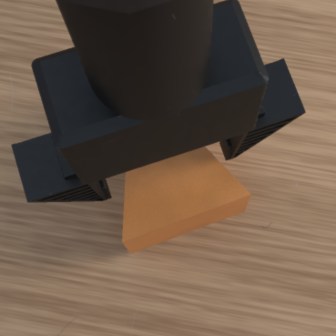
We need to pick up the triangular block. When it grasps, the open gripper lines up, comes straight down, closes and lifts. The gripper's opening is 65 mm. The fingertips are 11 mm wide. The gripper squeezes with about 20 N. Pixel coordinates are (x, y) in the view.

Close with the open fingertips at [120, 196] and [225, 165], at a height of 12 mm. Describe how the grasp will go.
It's held firmly, and lifts cleanly.
